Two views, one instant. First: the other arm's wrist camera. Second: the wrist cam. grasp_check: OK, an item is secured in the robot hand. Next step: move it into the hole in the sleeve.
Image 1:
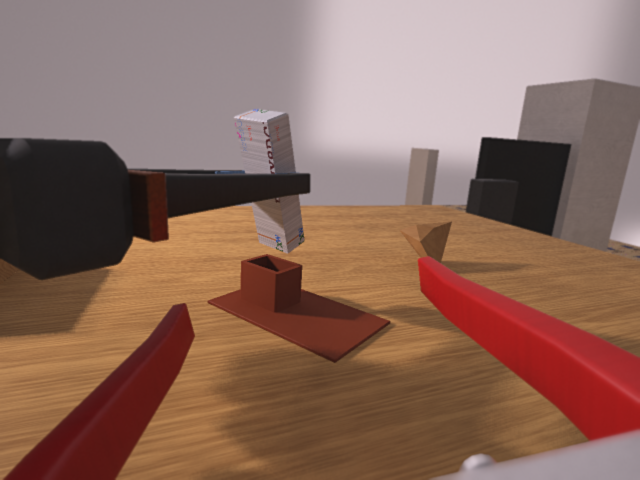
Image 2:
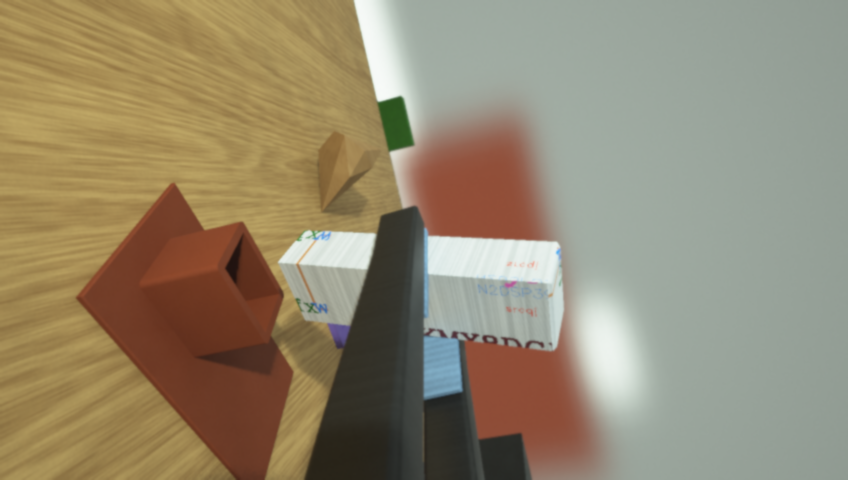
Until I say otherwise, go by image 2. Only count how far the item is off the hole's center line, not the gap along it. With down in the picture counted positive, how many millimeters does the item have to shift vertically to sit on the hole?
-1.2 mm

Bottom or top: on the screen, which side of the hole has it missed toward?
bottom

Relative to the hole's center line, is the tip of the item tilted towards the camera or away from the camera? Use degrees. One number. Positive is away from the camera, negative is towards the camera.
14

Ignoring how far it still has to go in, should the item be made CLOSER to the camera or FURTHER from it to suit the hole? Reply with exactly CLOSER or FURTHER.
CLOSER

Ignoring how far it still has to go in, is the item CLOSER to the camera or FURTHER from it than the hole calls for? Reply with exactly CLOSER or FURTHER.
FURTHER
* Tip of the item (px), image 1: (282, 243)
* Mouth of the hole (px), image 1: (271, 263)
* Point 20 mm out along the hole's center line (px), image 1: (272, 234)
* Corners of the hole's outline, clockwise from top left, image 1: (246, 261), (267, 255), (296, 265), (276, 271)
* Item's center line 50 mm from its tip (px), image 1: (270, 172)
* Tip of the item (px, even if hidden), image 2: (302, 275)
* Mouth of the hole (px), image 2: (254, 282)
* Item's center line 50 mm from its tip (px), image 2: (441, 287)
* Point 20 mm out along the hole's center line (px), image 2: (311, 269)
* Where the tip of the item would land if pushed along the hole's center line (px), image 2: (264, 283)
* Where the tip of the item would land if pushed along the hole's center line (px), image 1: (281, 263)

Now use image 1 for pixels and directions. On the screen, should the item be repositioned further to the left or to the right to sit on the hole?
It should be repositioned further to the left.
